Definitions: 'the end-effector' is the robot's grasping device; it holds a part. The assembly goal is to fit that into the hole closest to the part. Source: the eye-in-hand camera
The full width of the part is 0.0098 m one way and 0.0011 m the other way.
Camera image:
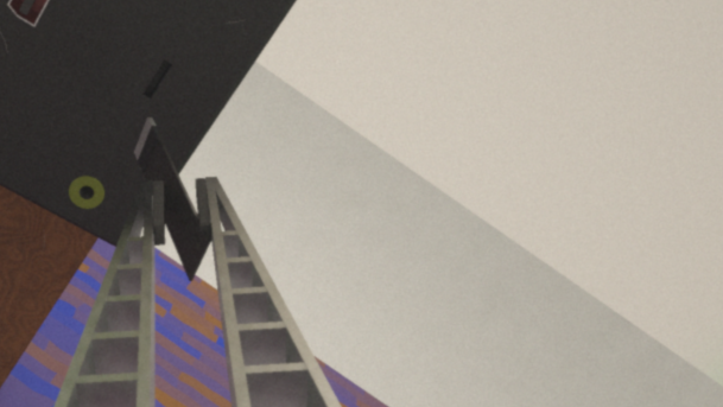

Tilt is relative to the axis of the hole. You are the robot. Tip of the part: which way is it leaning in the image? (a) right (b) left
b
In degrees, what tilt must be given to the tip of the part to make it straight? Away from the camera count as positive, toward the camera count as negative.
+8°
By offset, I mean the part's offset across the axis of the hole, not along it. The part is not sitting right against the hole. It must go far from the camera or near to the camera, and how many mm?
Near to the camera, by 6.4 mm.
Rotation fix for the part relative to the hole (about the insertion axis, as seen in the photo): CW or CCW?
CW
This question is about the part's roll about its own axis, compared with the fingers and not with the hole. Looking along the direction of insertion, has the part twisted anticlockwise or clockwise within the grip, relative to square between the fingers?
clockwise
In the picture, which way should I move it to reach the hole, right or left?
right
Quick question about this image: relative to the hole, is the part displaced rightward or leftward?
It's displaced leftward.
